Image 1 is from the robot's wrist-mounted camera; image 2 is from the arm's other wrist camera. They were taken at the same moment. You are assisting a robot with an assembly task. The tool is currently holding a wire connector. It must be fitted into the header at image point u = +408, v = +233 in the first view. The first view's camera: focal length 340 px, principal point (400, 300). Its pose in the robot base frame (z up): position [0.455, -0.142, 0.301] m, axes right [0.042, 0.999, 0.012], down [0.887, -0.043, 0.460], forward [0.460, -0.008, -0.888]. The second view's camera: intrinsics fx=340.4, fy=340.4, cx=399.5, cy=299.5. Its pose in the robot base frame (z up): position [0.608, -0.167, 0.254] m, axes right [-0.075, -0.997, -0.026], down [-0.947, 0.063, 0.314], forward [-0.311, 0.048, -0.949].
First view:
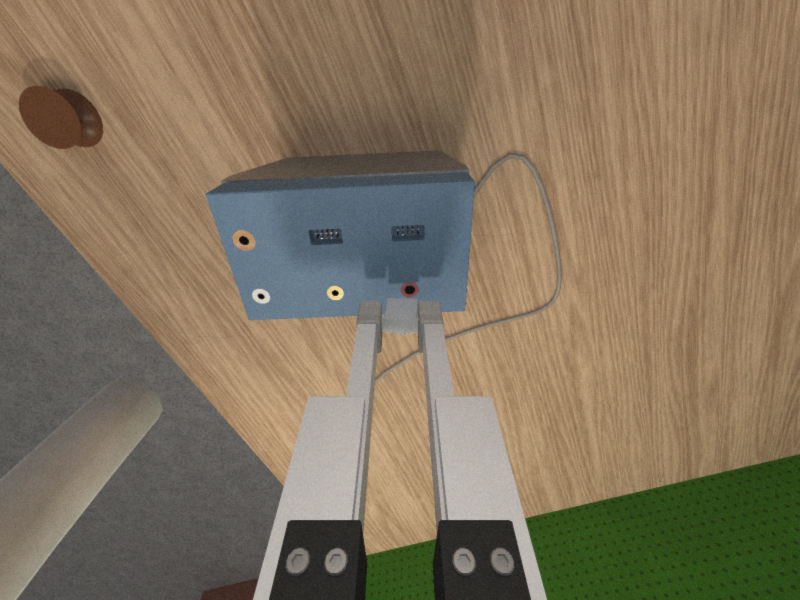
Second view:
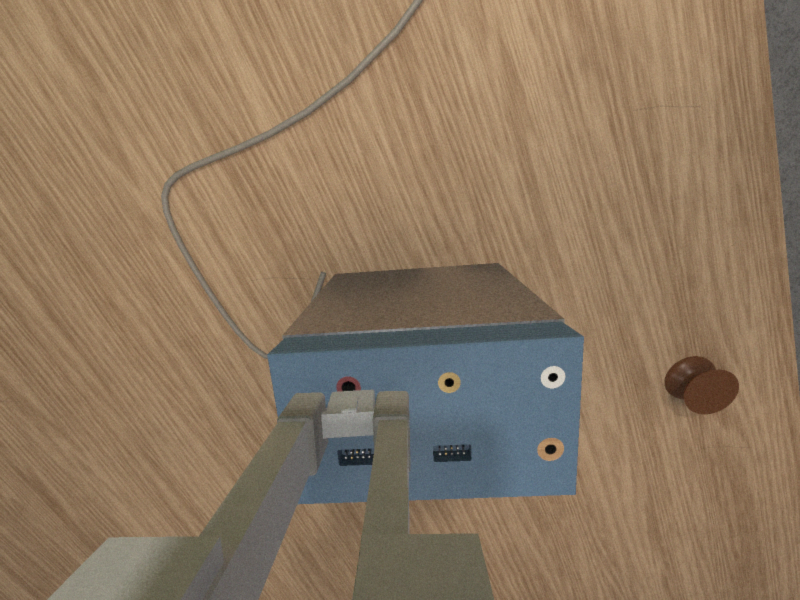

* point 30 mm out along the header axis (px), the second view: (342, 518)
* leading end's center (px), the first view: (402, 304)
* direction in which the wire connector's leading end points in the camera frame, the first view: [0.08, -0.59, 0.80]
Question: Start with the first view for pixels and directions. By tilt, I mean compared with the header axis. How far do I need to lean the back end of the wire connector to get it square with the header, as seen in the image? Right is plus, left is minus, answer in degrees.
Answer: 6°
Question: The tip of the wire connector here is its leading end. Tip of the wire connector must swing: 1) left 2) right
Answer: 1
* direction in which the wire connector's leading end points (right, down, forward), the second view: [-0.06, -0.16, 0.99]
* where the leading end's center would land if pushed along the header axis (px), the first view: (402, 291)
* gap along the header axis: 0.012 m
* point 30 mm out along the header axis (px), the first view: (410, 260)
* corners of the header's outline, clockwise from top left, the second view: (336, 449), (374, 448), (376, 464), (339, 466)
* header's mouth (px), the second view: (356, 457)
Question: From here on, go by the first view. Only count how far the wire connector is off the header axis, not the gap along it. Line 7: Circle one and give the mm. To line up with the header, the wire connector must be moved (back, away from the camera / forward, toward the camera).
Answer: Forward, toward the camera, 33 mm
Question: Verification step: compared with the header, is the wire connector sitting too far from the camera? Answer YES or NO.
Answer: YES
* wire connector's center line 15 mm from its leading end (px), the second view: (350, 421)
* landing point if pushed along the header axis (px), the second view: (358, 384)
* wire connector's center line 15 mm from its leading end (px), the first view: (400, 323)
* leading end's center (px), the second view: (353, 400)
